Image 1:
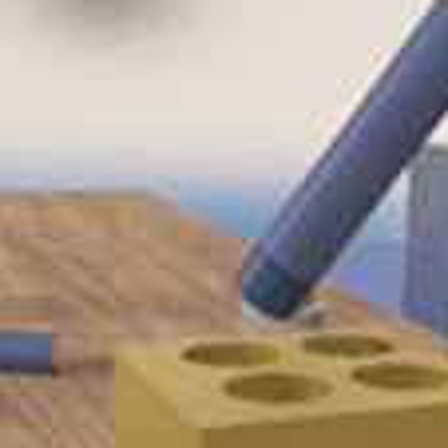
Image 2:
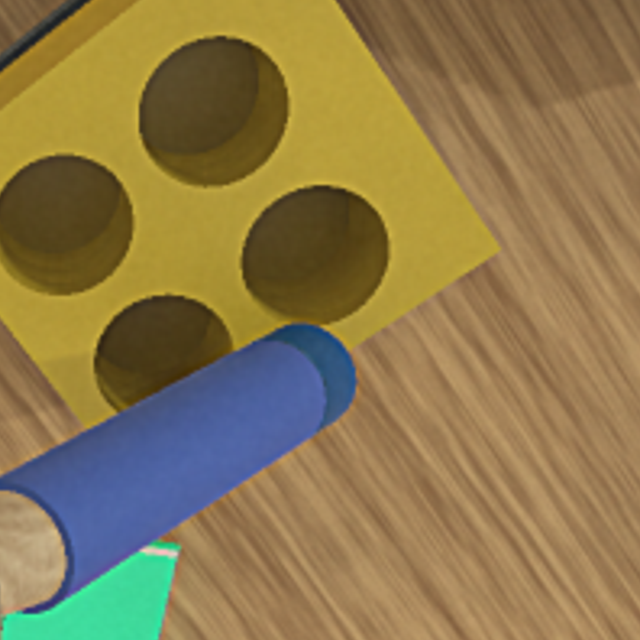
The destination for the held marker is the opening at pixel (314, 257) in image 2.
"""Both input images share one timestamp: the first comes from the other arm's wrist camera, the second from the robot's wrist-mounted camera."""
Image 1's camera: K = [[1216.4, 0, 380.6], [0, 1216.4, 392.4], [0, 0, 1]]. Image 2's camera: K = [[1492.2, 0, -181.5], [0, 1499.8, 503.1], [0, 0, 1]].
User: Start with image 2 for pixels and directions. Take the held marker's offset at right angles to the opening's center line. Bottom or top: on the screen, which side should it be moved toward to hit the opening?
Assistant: top
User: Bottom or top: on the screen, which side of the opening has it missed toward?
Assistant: bottom
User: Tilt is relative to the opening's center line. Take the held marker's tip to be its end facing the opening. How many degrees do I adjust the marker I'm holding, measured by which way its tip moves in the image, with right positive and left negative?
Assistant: -35°
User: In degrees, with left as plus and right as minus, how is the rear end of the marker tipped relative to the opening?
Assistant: +35°
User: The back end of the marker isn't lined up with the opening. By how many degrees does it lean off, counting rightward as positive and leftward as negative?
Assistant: -35°
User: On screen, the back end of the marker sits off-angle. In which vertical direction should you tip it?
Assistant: Up
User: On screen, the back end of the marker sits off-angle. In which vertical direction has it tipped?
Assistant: Down
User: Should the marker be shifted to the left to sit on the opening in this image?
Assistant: No
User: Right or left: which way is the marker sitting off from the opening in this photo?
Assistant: left
